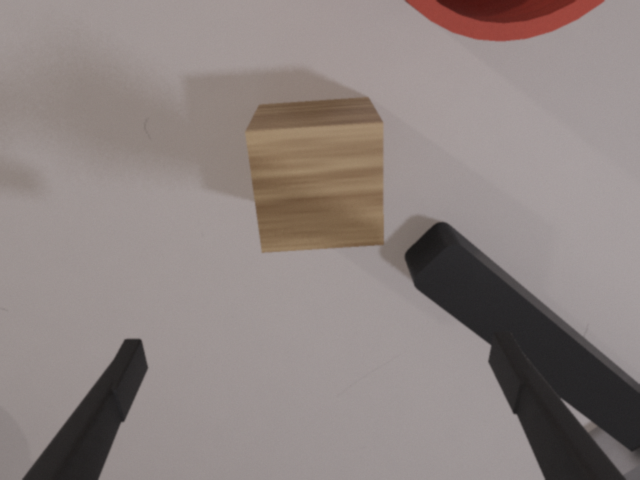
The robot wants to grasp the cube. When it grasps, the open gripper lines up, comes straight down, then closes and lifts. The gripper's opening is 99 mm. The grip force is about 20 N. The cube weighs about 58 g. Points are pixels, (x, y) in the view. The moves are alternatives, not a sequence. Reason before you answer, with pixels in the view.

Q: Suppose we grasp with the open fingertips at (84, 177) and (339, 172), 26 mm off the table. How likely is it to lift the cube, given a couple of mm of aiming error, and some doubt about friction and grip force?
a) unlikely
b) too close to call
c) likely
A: Way in: a finger hits the cube at (354, 175).
Answer: a

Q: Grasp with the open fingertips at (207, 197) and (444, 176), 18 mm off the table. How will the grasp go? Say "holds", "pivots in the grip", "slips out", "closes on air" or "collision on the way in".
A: Way in: clear.
The fingers overlap it by 28 mm from their tips.
Width at the pads: 45 mm
Once gripped, the pads press on it head-on.
Weight: about 58 g
Center of mass: (317, 170), 9 mm horizontally from the middle of where it's gripped
The pads can hold that.
Answer: holds

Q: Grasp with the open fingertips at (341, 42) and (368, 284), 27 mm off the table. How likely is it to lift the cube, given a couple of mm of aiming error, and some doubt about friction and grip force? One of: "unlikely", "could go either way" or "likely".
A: Way in: clear.
The fingers overlap it by 19 mm from their tips.
Width at the pads: 46 mm
Once gripped, the pads press on it about 5° from head-on.
Weight: about 58 g
Center of mass: (317, 170), 15 mm horizontally from the middle of where it's gripped
The pads can hold that.
Answer: likely

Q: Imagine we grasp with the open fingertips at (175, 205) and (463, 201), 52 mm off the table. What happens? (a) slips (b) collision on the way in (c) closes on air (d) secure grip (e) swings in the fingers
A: Way in: clear.
Between the pads: nothing. They close 6 mm short of it.
Answer: c

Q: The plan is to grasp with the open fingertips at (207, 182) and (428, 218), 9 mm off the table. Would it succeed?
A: Way in: clear.
The fingers overlap it by 37 mm from their tips.
Width at the pads: 47 mm
Once gripped, the pads press on it about 5° from head-on.
Weight: about 58 g
Center of mass: (317, 170), 20 mm horizontally from the middle of where it's gripped
The pads can hold that.
Answer: Yes.

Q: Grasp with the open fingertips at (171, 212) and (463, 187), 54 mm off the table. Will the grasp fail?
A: Way in: clear.
Between the pads: nothing. They close 8 mm short of it.
Answer: Yes

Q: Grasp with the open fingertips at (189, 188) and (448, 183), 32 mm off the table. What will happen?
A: Way in: clear.
The fingers overlap it by 14 mm from their tips.
Width at the pads: 45 mm
Once gripped, the pads press on it head-on.
Weight: about 58 g
Center of mass: (317, 170), 3 mm horizontally from the middle of where it's gripped
The pads can hold that.
Answer: It's held firmly, and lifts cleanly.

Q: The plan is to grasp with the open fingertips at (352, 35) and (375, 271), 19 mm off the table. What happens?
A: Way in: a finger hits the cup at (417, 9).
Answer: A finger hits the cup on the way in.
